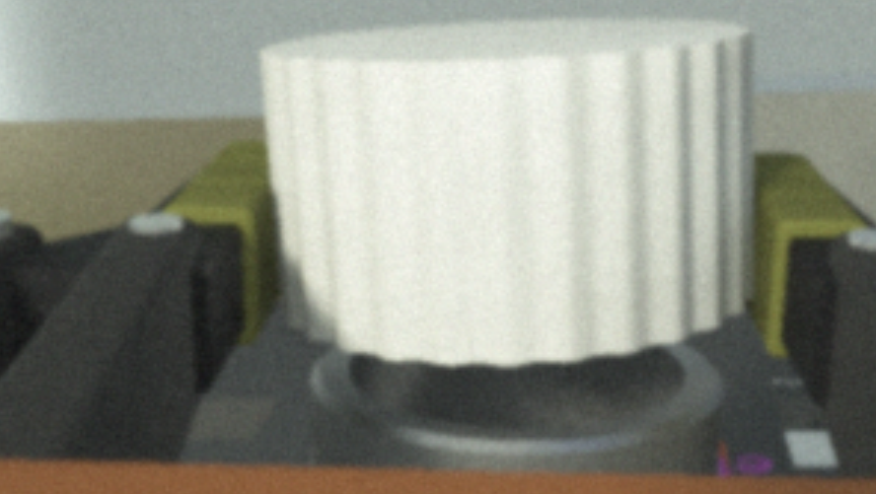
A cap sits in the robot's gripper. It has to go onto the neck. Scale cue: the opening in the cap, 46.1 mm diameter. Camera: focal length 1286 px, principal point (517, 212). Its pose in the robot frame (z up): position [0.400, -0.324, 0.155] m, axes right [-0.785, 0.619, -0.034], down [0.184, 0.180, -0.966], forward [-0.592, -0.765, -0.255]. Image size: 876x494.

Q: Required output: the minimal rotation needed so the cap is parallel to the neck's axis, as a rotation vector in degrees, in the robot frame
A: [-2, -3, 0]
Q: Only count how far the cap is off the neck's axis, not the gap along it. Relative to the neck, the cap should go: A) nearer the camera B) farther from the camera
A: A
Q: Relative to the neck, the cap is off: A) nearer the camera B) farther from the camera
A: B
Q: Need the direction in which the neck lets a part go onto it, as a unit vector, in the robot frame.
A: [0.07, 0.00, -1.00]
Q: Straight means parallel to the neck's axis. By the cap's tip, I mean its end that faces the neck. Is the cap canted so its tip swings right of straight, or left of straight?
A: Right
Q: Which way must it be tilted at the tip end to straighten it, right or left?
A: left
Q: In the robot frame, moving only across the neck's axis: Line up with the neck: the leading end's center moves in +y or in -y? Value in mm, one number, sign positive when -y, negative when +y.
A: -1.5
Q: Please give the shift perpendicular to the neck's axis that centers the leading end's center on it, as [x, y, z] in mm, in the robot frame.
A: [1.0, 1.5, 0.1]
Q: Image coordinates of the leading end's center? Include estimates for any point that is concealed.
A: (517, 288)
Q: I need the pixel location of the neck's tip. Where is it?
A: (517, 365)
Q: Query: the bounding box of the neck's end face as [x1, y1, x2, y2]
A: [320, 310, 714, 441]
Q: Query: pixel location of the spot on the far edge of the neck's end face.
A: (518, 310)
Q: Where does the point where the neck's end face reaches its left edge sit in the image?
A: (321, 361)
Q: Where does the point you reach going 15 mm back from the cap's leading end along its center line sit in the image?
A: (512, 154)
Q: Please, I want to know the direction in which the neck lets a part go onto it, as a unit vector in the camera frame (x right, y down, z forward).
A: [-0.02, 0.98, 0.21]
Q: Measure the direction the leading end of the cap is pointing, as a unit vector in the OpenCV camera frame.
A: [0.04, 0.98, 0.21]
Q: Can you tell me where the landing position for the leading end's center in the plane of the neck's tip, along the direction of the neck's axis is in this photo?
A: (516, 360)
